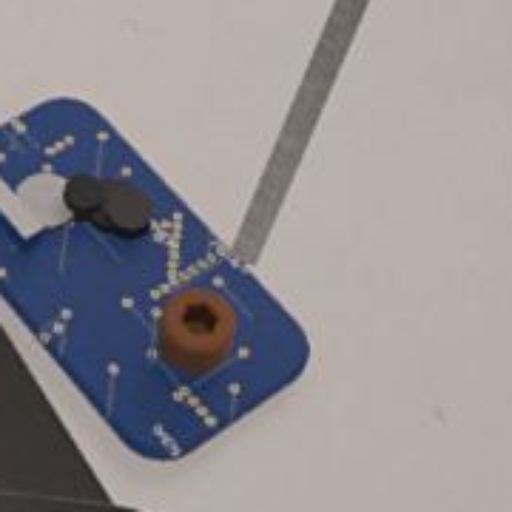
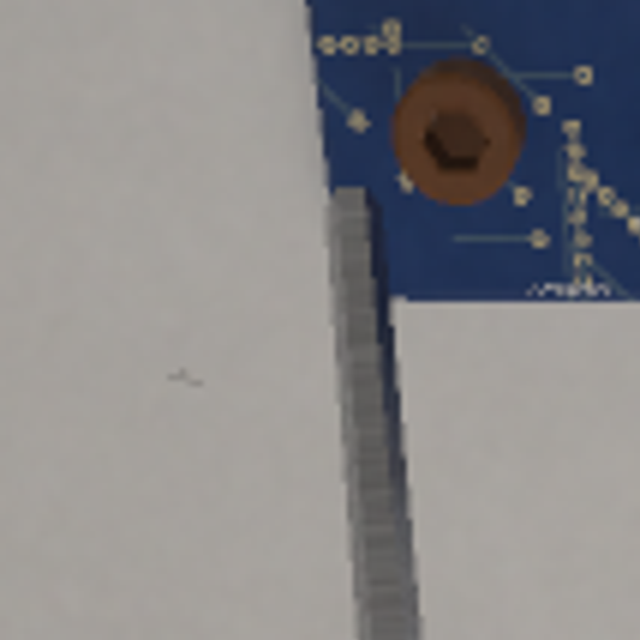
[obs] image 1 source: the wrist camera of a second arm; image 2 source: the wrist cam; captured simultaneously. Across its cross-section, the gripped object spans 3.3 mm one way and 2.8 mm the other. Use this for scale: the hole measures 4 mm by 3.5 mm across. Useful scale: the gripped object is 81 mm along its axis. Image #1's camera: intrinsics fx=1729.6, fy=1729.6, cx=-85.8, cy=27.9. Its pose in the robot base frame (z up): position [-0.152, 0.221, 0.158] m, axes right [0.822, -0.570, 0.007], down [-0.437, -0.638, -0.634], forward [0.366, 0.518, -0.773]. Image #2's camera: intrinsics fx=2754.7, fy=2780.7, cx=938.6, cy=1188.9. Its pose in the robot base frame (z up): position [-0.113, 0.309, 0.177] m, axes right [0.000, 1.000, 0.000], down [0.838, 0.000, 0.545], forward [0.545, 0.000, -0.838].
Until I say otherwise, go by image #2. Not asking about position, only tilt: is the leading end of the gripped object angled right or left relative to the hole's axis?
left
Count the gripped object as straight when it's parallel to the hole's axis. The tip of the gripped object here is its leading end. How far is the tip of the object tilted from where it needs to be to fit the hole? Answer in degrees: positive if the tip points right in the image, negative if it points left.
-10°
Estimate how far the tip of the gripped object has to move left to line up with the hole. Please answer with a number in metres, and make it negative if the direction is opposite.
-0.003
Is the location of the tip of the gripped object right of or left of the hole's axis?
left
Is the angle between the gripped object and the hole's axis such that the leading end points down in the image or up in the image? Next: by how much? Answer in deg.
24 degrees up
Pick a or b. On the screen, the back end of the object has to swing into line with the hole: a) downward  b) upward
b
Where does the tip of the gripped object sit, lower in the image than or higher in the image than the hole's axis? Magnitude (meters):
0.000 m
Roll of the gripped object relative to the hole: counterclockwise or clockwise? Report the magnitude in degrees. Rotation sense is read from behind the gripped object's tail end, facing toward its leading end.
0 degrees
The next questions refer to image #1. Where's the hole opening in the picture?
(199, 318)
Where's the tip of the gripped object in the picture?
(243, 257)
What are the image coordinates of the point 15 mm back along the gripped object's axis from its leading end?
(297, 129)
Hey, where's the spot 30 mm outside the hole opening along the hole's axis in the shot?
(243, 155)
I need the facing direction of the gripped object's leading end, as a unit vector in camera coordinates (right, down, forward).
[-0.25, 0.85, 0.45]
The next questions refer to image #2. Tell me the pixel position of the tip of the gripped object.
(353, 205)
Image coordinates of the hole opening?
(453, 141)
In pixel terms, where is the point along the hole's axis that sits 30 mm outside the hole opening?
(370, 271)
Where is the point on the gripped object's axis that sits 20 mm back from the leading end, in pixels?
(373, 450)
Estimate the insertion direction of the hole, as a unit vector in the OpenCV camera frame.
[0.00, -0.54, 0.84]
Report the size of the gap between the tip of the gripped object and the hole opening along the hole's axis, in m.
0.017
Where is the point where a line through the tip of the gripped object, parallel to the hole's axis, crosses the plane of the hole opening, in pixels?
(401, 138)
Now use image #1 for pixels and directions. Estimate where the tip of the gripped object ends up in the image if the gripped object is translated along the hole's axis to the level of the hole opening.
(219, 341)
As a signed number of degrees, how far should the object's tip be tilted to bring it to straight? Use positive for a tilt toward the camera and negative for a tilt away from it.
-26°
